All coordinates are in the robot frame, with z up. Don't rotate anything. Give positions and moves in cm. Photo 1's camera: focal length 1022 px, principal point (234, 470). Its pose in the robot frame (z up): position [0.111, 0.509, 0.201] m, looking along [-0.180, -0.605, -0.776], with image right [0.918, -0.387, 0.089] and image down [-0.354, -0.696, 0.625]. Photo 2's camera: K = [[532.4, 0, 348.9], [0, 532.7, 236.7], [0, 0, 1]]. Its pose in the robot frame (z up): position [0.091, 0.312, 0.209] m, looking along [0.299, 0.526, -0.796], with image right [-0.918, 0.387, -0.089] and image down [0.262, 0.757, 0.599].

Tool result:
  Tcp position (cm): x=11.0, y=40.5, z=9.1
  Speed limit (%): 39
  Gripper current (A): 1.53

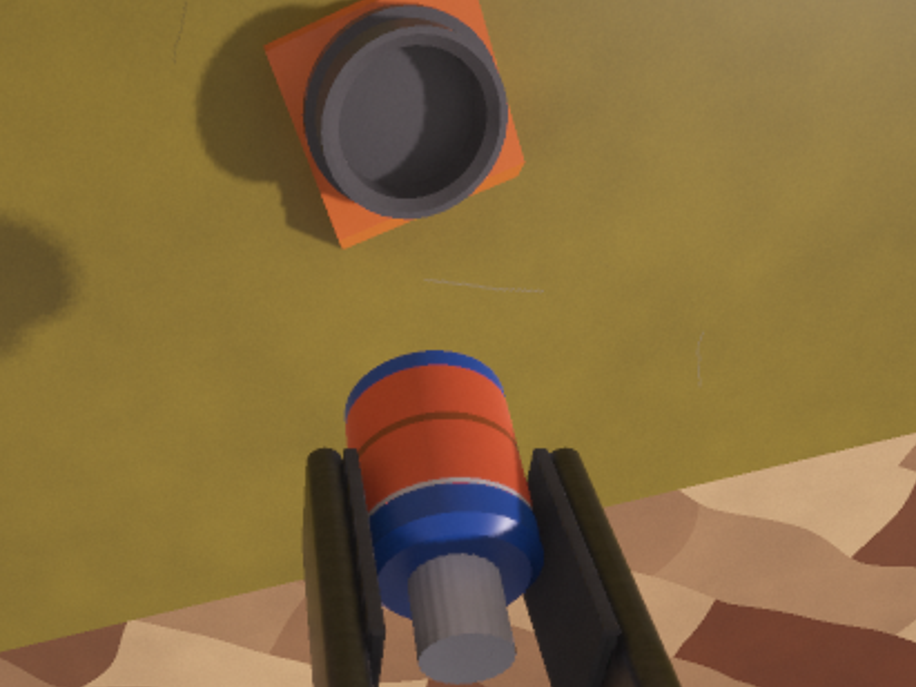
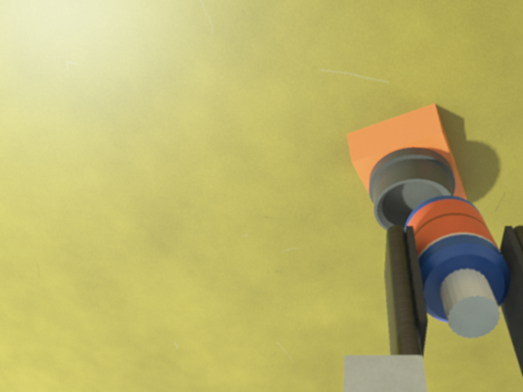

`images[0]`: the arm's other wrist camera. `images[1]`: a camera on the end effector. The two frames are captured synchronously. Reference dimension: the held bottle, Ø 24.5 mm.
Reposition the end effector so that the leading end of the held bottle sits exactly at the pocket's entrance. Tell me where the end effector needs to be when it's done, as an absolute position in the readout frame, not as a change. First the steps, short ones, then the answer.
Now at x=11.0, y=40.5, z=9.1
Move by x=1.6, y=2.1, z=-4.8
x: 11.0 + 1.6 = 12.6
y: 40.5 + 2.1 = 42.6
z: 9.1 - 4.8 = 4.3
Answer: x=12.6, y=42.6, z=4.3

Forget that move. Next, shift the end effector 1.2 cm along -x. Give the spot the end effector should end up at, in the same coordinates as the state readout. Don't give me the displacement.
x=9.8, y=40.5, z=9.1
